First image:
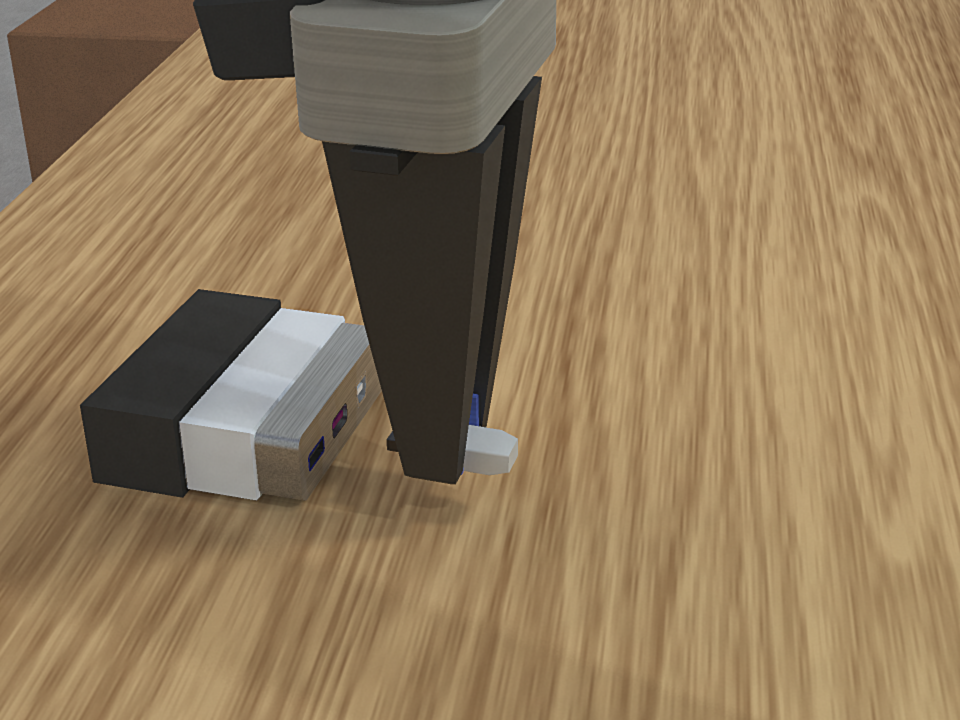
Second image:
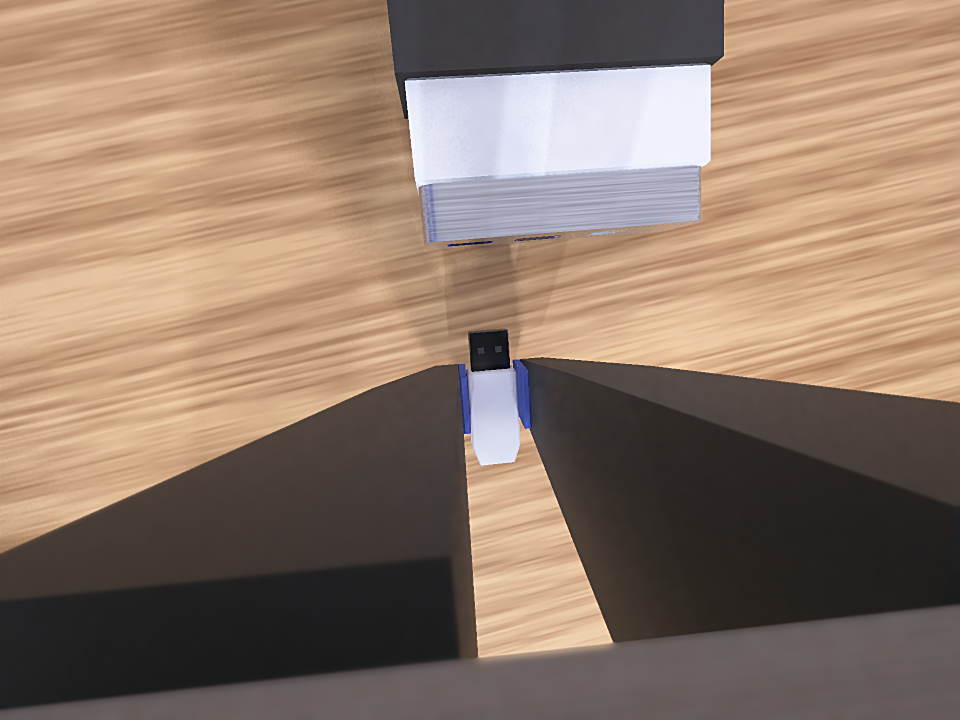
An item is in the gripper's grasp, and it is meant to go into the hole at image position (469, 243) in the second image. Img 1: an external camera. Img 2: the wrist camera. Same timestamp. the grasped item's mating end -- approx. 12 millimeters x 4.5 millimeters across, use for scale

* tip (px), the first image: (392, 435)
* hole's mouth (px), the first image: (316, 453)
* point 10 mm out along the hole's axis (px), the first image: (344, 457)
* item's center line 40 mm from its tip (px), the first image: (508, 454)
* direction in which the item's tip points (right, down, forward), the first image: [-0.96, -0.14, 0.26]
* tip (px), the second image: (487, 330)
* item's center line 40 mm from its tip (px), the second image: (496, 454)
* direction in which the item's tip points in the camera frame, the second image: [-0.07, -0.98, -0.17]
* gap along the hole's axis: 0.027 m
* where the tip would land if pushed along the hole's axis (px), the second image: (480, 239)
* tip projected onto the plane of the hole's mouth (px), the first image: (317, 424)

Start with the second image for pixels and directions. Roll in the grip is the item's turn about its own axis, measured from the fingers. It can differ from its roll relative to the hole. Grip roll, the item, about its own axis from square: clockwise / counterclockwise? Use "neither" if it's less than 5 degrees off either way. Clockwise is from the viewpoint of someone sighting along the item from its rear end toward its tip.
neither

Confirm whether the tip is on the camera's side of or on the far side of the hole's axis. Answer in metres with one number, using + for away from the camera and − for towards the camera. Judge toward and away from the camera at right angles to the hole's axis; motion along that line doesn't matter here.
-0.010

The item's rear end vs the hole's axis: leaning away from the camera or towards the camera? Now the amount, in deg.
away, 0.3 degrees

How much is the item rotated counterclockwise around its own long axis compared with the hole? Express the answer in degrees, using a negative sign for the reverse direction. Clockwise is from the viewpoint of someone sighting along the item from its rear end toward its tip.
-0.3

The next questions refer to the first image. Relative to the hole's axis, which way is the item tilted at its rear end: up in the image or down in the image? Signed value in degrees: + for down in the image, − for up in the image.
0.7

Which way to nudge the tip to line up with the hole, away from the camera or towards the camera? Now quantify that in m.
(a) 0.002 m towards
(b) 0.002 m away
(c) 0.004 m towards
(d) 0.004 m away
d

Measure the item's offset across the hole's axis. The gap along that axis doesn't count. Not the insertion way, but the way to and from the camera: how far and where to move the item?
4 mm farther from the camera
